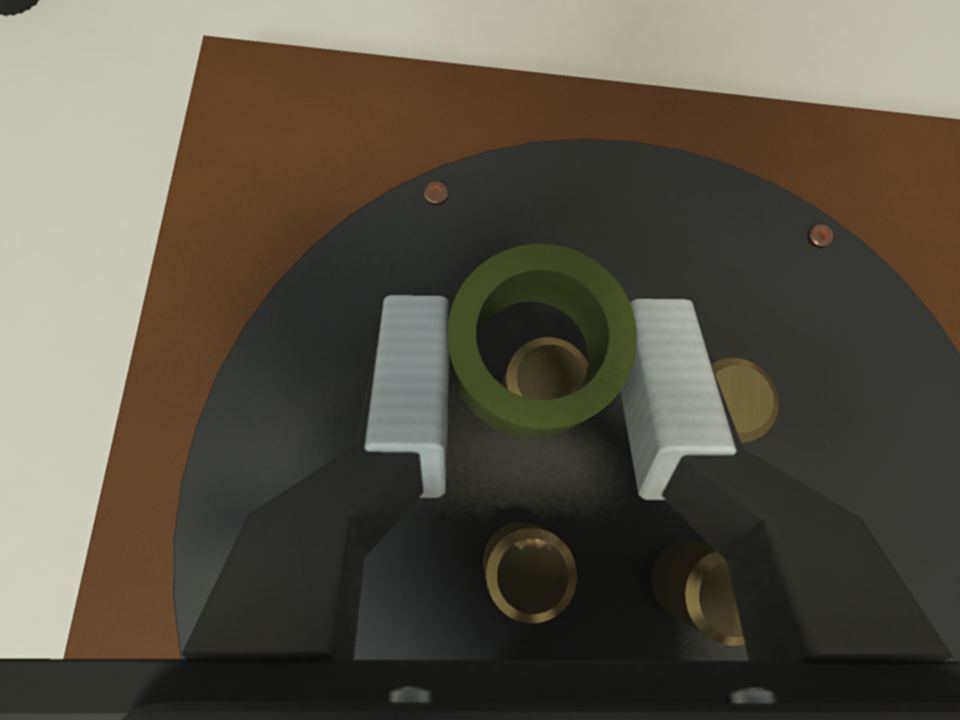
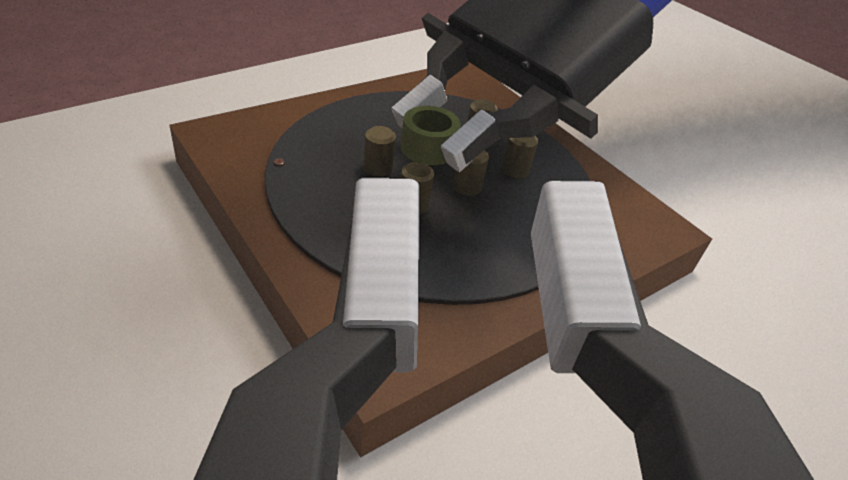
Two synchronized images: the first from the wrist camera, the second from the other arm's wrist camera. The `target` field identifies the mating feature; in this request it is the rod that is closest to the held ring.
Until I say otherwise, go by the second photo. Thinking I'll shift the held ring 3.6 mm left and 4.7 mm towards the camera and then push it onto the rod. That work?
Not yet. That move goes the wrong way. Move the held ring 3.6 mm left and 4.7 mm away from the camera. Then slide it straight on.
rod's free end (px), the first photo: [550, 377]
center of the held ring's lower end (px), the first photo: [531, 356]
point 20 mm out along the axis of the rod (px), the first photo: [564, 358]
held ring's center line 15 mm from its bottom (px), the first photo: [540, 337]
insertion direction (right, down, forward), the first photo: [-0.02, 0.20, 0.98]
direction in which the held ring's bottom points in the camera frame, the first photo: [-0.02, 0.20, 0.98]
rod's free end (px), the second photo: [418, 169]
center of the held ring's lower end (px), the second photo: [428, 148]
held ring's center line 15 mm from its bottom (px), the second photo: [431, 125]
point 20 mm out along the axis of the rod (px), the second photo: [422, 139]
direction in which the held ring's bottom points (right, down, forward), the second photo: [-0.12, 0.73, 0.68]
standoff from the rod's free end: 17.8 mm
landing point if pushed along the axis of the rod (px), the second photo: [424, 175]
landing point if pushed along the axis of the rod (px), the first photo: [522, 373]
